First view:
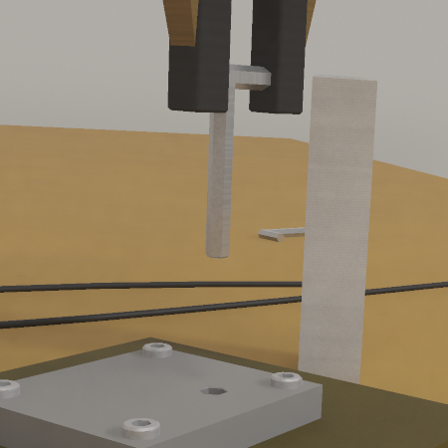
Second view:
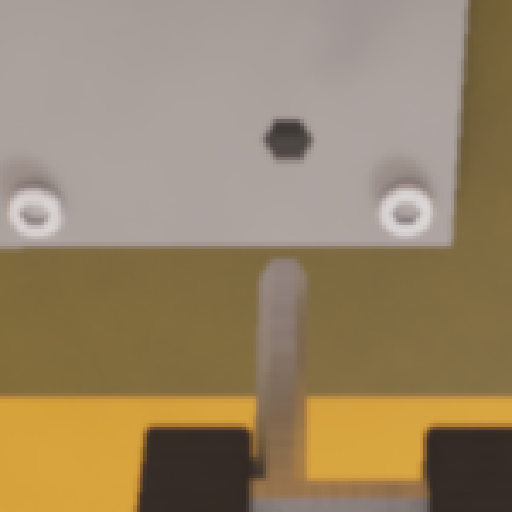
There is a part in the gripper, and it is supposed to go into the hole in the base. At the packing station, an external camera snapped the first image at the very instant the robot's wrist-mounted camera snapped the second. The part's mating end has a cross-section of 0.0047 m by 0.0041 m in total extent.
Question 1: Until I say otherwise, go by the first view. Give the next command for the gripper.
It's lined up and straight, so guide it straight in.
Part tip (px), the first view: (217, 256)
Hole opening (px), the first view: (213, 390)
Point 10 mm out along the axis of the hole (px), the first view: (215, 342)
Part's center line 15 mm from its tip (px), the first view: (219, 180)
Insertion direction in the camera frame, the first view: [-0.06, 0.98, 0.17]
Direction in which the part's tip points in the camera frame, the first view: [-0.06, 0.98, 0.17]
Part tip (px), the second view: (284, 276)
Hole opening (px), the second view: (288, 140)
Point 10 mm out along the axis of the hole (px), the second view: (287, 186)
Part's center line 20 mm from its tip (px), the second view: (281, 398)
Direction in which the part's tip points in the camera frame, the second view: [0.01, -0.66, 0.75]
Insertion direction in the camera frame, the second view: [0.01, -0.66, 0.75]
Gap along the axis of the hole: 27.3 mm
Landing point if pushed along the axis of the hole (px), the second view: (285, 140)
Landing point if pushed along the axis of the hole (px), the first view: (212, 391)
